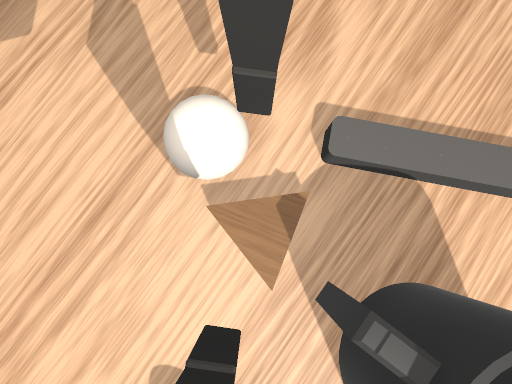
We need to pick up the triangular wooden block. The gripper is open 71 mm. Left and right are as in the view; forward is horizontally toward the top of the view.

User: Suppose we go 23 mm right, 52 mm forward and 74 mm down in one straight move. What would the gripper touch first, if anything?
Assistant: The triangular wooden block
